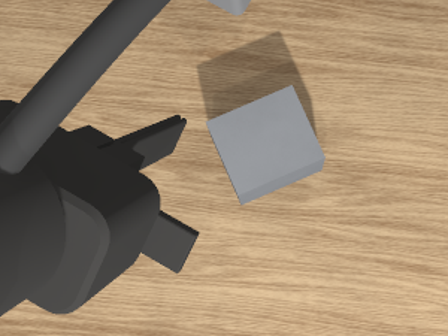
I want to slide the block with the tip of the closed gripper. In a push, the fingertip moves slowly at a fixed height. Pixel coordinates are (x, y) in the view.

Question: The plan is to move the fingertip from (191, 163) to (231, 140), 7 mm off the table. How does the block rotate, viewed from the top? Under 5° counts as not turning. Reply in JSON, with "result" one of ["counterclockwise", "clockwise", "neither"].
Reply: {"result": "clockwise"}
